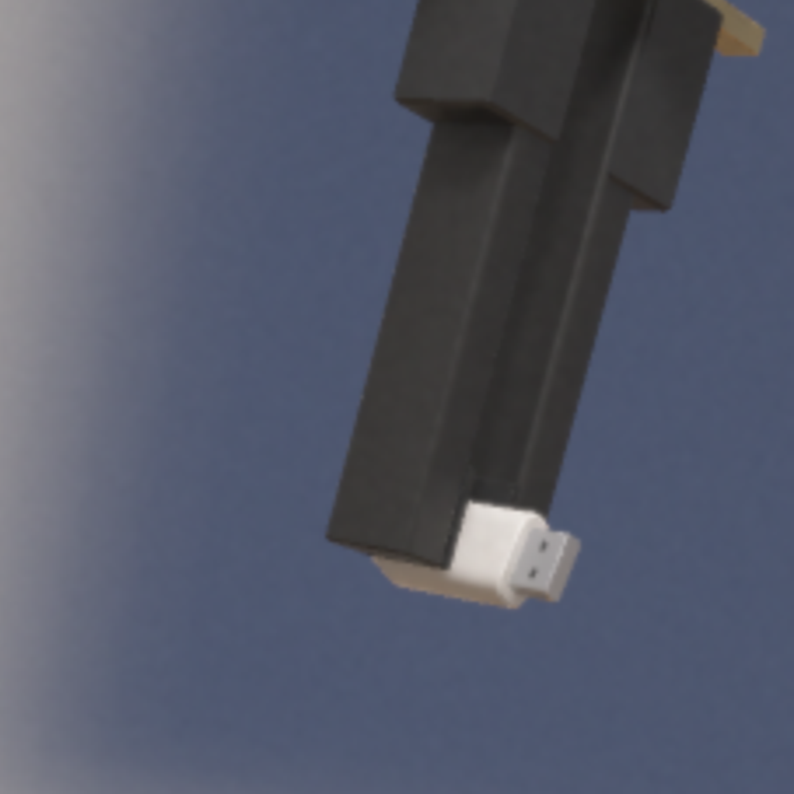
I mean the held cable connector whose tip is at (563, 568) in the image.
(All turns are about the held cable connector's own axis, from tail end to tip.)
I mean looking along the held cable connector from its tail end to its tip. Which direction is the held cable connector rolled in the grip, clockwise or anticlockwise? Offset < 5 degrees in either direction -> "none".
anticlockwise
